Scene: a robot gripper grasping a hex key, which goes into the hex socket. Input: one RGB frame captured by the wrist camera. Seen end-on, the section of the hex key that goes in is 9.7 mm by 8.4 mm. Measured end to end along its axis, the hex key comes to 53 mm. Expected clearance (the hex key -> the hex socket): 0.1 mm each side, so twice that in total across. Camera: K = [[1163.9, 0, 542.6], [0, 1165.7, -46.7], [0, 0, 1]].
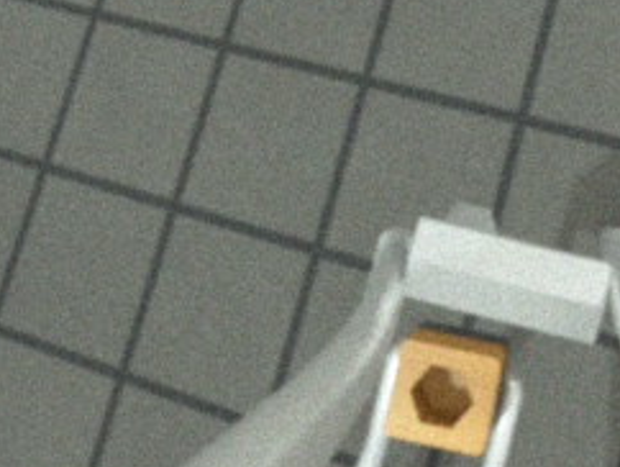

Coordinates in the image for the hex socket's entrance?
[441, 396]
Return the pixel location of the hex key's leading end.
[468, 233]
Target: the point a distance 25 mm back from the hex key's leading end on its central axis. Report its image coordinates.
[462, 247]
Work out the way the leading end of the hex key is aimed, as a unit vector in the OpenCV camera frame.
[-0.03, 0.16, 0.99]
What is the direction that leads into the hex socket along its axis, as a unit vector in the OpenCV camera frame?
[0.04, 0.18, 0.98]
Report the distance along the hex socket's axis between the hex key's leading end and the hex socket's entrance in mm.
Can't tell exactly from nearly end-on: about 0 to 10 mm. A side view would help.
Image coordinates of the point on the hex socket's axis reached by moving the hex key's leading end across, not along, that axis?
[437, 403]
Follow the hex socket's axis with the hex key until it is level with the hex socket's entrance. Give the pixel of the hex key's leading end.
[472, 231]
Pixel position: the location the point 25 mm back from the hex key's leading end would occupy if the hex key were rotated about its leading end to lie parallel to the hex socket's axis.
[448, 244]
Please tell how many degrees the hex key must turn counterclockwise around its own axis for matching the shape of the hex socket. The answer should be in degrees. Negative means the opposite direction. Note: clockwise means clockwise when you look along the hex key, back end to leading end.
3
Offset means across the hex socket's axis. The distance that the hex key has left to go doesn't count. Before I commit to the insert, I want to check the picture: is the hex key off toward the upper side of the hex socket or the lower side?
It's off toward the upper side in the picture.
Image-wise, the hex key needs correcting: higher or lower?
Lower
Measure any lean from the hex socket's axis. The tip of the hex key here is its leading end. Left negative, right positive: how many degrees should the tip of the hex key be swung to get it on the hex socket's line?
4°
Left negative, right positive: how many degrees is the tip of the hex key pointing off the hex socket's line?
-4°
